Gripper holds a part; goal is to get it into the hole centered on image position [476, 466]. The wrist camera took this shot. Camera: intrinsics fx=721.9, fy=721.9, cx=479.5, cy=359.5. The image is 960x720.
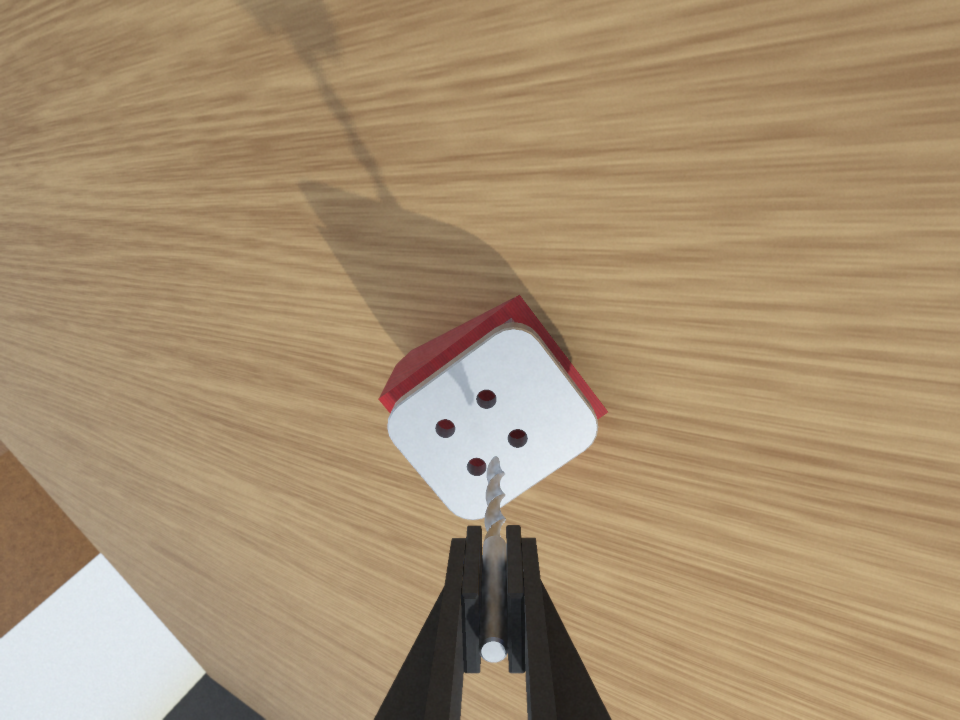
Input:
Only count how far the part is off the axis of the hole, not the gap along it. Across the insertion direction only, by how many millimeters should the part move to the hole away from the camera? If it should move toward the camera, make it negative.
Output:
+5.1 mm

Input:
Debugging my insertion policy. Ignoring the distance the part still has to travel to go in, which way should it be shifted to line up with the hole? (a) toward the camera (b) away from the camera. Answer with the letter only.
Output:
b

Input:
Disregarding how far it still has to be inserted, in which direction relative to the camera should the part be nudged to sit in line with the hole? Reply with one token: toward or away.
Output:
away

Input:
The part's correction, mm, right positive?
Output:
-4.1 mm

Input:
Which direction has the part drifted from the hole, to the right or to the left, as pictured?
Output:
It has drifted to the right.

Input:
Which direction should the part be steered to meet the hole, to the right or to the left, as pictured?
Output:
It should be steered to the left.
